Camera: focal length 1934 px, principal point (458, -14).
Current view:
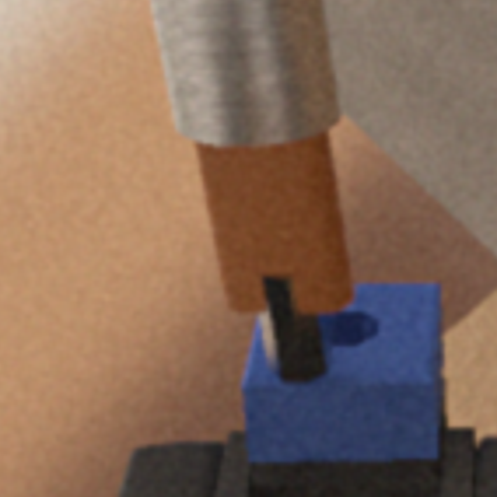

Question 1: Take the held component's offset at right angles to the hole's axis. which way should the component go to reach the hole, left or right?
right

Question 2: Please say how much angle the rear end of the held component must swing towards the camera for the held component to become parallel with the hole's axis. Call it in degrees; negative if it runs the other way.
-2

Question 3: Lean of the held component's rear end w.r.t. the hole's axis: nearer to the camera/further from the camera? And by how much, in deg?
2° nearer

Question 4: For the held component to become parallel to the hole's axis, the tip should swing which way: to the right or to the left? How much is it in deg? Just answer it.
5° left

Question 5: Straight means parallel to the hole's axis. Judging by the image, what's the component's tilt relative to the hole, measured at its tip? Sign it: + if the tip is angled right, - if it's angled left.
5°

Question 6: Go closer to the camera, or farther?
Farther.
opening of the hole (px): (345, 328)
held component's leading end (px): (302, 366)
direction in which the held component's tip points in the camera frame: [0.12, 0.91, 0.40]
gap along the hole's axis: 0.9 mm
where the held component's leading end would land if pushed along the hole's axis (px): (303, 377)
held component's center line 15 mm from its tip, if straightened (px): (286, 168)
